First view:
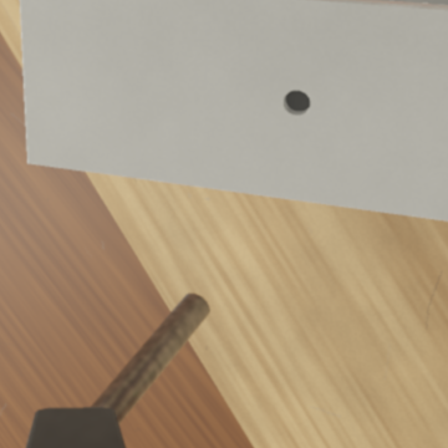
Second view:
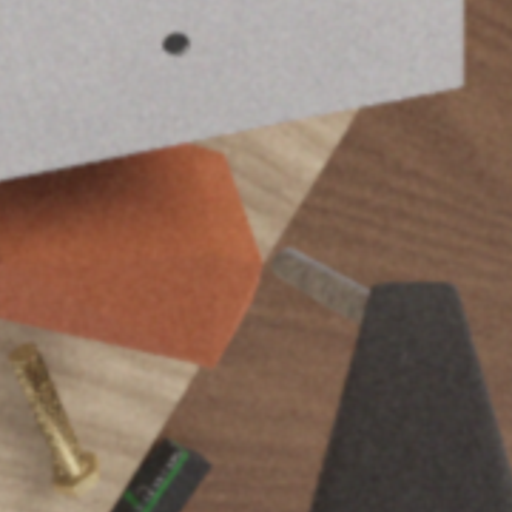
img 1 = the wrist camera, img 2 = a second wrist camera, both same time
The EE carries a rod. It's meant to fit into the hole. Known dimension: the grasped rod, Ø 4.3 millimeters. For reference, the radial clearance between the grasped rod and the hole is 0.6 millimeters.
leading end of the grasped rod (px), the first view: (198, 302)
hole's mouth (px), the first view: (296, 102)
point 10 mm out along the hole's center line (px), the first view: (288, 120)
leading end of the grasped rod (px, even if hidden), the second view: (284, 262)
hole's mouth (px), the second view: (176, 45)
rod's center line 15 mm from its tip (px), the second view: (343, 295)
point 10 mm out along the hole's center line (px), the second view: (185, 65)
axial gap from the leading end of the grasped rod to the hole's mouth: 79.0 mm
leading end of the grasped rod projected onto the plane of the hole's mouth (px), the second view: (177, 41)
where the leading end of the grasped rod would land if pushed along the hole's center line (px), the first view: (295, 106)
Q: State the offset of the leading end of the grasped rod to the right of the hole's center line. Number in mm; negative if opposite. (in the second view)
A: 0.5
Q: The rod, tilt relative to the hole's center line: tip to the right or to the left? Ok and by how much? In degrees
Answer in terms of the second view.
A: left, 18.6°
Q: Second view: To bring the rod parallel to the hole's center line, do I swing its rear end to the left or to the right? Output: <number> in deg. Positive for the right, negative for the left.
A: -18.6
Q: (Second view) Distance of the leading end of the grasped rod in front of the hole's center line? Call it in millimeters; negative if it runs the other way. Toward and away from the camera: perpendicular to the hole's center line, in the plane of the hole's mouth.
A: 0.6
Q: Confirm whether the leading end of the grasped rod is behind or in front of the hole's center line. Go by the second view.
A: in front
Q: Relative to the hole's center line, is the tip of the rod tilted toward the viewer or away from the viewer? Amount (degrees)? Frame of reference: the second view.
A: away, 7.3°
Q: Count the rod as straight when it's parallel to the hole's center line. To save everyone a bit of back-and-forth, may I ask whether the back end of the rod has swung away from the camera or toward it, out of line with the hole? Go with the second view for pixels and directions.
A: Toward
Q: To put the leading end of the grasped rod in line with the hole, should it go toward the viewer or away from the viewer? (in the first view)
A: toward
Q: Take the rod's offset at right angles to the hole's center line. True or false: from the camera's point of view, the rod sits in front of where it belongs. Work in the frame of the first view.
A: False
